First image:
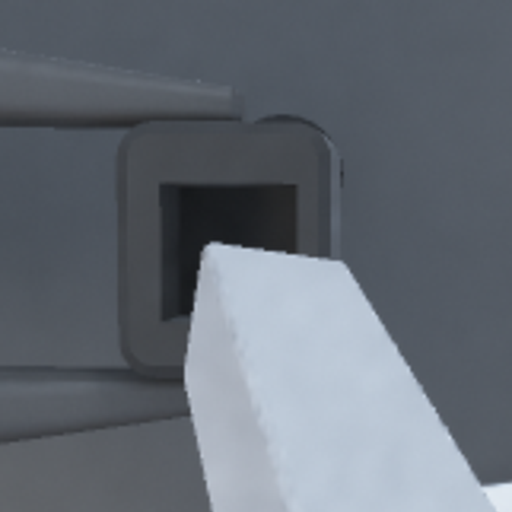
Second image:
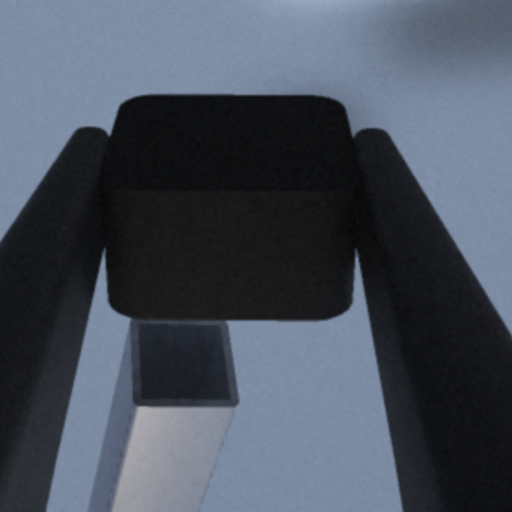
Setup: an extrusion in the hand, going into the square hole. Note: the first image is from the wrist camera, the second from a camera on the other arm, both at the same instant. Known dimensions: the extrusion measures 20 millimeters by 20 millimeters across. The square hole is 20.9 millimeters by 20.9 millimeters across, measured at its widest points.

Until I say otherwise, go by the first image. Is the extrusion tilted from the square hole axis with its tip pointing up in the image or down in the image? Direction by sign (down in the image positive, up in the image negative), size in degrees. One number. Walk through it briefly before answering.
Tip at x=265, y=323
50 mm back along its center line: x=311, y=439
If it were straight, that would be at x=218, y=345
The difference has a component of 95.0 px down in the image
At about 9.0 px/mm, that's 95.0 / 9.0 = 10.6 mm
Its tail end leans asin(10.6 / 50) = 12° that way, so its tip points up in the image
Final answer: -12
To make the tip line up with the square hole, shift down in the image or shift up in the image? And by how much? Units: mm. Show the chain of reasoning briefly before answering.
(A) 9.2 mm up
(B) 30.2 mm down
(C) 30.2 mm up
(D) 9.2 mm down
Tip at x=265, y=323, square hole at x=229, y=253
Gap along the axis ≈ 28.9 mm
Pushed straight in, it lands at x=285, y=314
Its miss has a component of 61.0 px down in the image
Scale that way ≈ 6.64 px/mm
Offset = 61.0 / 6.64 = 9.2 mm
Final answer: A
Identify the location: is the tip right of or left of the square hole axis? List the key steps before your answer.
Tip at x=265, y=323, square hole at x=229, y=253
Gap along the axis ≈ 28.9 mm
Pushed straight in, it lands at x=285, y=314
Its miss has a component of 55.8 px right
Scale that way ≈ 6.58 px/mm
Offset = 55.8 / 6.58 = 8.5 mm
Final answer: Right
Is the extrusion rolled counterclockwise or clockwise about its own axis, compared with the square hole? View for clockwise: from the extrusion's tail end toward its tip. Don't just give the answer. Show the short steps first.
Across its tip, its midline runs from x=192, y=313 to x=337, y=333
Matched to the square hole, that would run from x=192, y=325 to x=338, y=322
So it's rolled about 9° clockwise
Final answer: Clockwise
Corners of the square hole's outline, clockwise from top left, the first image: x=159, y=182, x=298, y=183, x=298, y=323, x=160, y=322
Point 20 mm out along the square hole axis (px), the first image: x=211, y=255
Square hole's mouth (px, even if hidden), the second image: x=229, y=261
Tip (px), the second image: x=183, y=360
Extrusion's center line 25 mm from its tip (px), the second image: x=161, y=434
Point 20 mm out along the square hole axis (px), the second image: x=229, y=354
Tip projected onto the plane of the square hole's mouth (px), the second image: x=179, y=233
